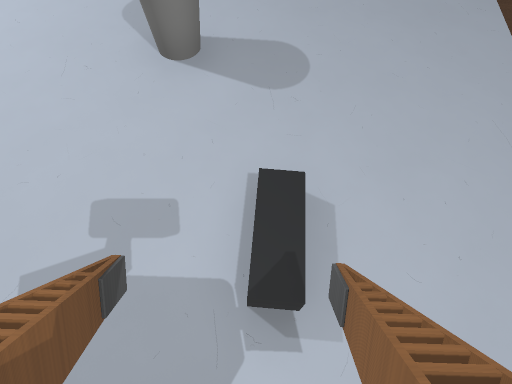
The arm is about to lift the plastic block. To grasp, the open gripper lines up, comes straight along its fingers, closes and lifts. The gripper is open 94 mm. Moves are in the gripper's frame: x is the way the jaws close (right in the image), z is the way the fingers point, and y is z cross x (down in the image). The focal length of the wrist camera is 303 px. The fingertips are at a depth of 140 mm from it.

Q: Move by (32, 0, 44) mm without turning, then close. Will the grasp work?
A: No
